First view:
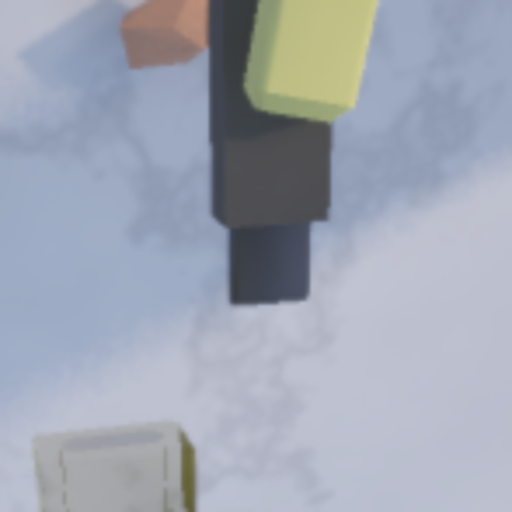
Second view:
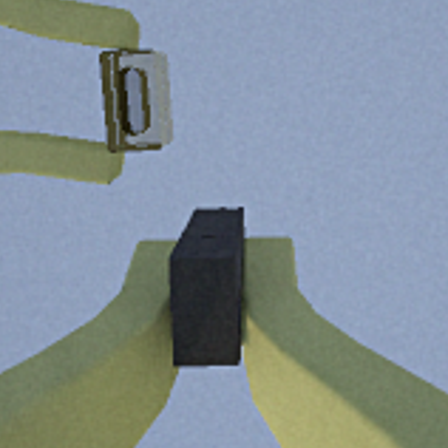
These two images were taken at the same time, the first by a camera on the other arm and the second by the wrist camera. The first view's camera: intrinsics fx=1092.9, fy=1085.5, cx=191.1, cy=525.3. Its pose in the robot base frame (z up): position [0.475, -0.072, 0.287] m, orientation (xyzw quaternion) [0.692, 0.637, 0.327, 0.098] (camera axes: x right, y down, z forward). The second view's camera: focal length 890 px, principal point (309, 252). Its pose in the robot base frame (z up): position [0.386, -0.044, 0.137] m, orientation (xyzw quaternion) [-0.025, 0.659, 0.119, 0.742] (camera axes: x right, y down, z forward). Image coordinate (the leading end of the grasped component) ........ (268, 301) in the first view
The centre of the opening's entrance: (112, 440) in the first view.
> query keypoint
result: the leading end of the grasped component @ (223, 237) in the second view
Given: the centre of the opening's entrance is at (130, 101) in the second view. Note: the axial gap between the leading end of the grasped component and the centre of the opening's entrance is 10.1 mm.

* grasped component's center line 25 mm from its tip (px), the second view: (216, 267)
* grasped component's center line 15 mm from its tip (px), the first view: (269, 178)
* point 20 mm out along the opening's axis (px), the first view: (101, 265)

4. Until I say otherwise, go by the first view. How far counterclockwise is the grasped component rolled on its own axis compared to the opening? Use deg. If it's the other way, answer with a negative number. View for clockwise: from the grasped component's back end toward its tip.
-2

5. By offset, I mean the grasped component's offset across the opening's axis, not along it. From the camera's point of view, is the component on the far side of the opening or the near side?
The far side

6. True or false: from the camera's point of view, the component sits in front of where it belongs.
False
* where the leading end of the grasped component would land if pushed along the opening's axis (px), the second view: (226, 227)
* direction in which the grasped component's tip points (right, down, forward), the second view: [-0.05, -0.19, 0.98]
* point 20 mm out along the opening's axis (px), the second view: (111, 104)

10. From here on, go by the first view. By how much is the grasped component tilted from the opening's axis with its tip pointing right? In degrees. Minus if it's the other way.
0
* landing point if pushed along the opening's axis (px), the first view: (268, 377)
